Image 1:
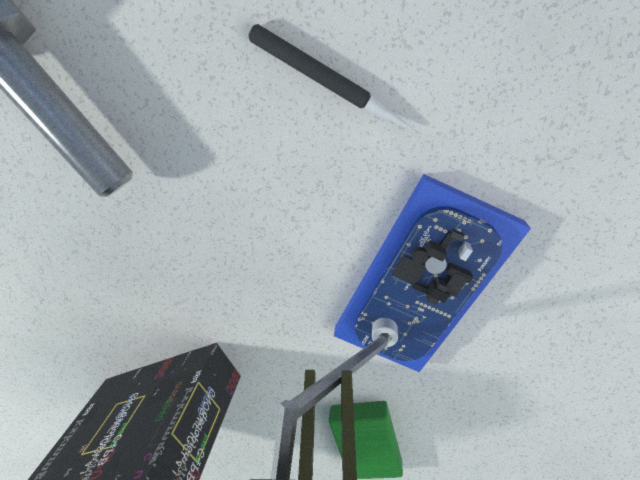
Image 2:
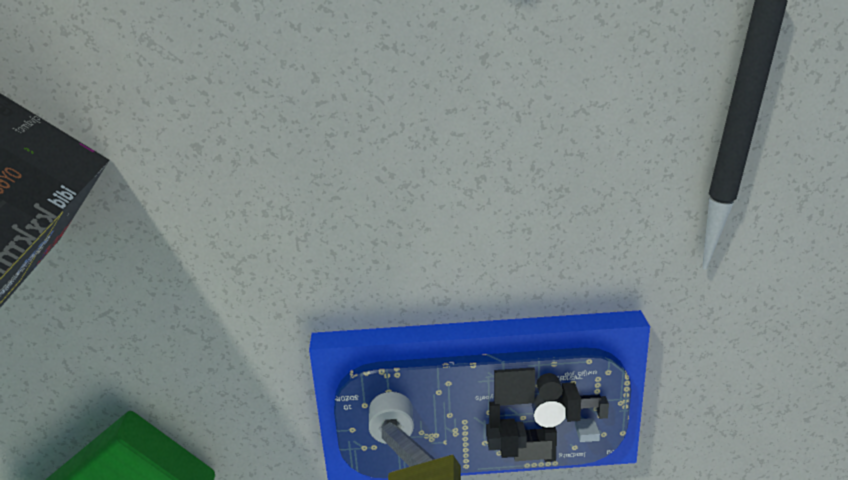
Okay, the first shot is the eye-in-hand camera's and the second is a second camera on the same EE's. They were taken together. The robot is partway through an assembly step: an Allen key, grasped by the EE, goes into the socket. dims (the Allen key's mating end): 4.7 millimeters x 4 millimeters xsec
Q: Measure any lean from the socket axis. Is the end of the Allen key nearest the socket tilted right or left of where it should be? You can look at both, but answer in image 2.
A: left

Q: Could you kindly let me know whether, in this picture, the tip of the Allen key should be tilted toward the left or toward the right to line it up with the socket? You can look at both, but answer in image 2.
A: The tip should be tilted toward the right.

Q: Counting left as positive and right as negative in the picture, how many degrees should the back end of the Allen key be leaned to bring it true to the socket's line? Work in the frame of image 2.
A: 12°

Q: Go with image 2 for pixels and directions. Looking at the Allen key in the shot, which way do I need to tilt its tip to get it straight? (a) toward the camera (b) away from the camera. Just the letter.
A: a

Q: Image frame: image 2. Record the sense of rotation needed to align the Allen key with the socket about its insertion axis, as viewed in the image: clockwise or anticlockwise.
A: clockwise

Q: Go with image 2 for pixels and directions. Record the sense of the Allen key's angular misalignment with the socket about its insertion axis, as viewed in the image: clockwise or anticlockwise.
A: anticlockwise
